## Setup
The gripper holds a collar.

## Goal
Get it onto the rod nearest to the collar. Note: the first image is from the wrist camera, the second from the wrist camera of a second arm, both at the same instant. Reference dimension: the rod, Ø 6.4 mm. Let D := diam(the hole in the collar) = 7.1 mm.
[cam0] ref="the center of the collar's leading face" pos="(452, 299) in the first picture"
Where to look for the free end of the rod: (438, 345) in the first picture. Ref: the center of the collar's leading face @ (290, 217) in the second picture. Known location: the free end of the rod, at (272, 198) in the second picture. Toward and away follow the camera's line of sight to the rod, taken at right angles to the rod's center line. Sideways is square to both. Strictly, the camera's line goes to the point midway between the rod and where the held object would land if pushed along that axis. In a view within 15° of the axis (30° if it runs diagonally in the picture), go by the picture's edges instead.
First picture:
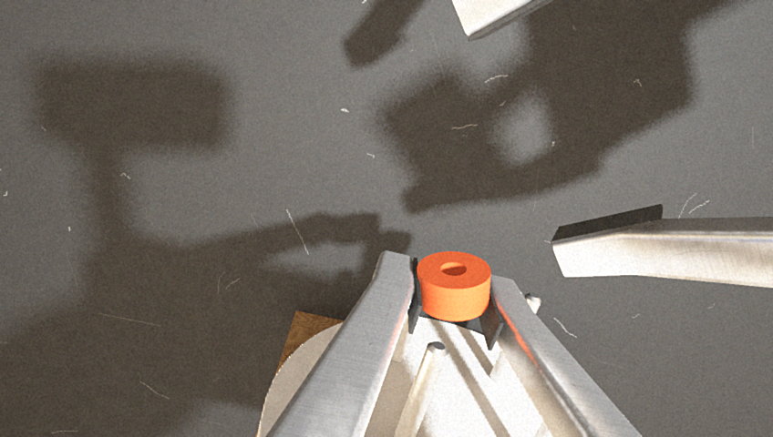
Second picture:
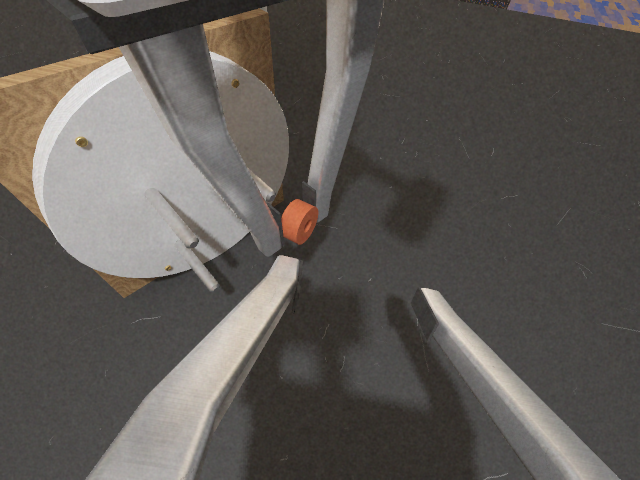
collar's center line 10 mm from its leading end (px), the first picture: (453, 269)
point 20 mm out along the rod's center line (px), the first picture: (460, 287)
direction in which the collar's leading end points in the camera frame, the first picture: [0.03, 0.91, 0.41]
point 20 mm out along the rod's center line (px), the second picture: (298, 221)
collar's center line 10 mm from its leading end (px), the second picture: (307, 225)
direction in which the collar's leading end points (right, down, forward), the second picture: [-0.86, -0.42, 0.30]
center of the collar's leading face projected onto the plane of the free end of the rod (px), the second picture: (273, 201)
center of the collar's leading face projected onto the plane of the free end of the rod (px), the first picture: (437, 339)
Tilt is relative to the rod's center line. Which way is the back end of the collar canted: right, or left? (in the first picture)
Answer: It's canted left.
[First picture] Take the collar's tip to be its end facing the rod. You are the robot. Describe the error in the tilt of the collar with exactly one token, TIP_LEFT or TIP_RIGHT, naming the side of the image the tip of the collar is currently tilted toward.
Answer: TIP_RIGHT
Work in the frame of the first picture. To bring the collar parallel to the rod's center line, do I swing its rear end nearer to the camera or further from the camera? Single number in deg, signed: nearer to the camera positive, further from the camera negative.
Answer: -6.9
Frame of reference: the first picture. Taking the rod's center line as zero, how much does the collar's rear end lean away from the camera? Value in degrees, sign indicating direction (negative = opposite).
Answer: -6.9
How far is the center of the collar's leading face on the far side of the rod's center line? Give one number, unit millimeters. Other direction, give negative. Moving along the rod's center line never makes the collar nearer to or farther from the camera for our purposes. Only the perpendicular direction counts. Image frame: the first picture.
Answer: 3
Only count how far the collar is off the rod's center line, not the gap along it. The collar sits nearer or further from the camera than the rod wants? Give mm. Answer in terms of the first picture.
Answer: Further, 3 mm.
